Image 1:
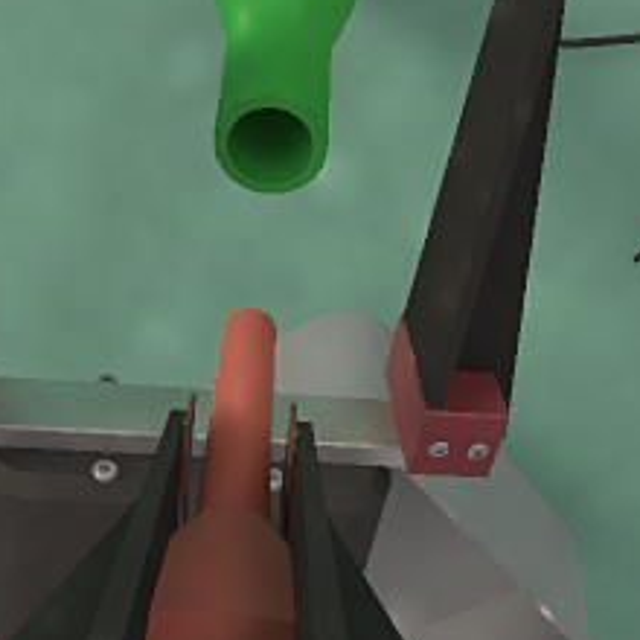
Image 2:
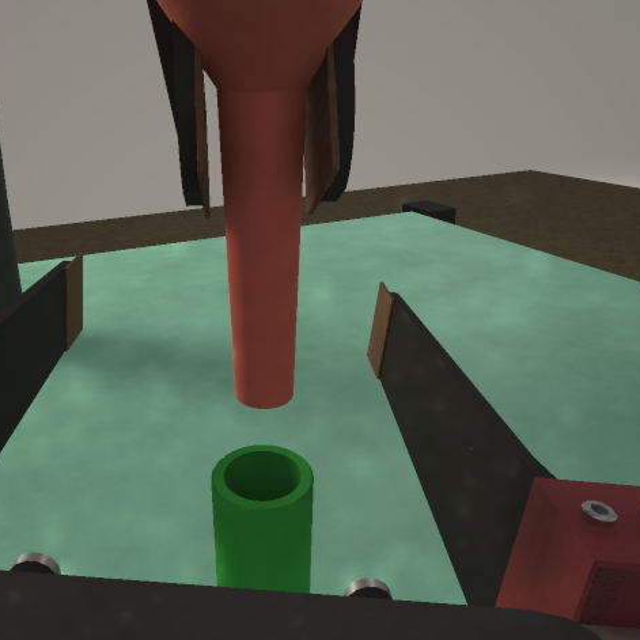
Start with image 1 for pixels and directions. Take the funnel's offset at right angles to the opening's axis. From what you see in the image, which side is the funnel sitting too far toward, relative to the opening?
The left
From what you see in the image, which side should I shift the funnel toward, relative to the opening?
The right
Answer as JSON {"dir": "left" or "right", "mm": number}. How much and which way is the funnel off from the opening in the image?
{"dir": "left", "mm": 1}
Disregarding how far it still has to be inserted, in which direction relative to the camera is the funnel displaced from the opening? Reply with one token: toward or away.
away
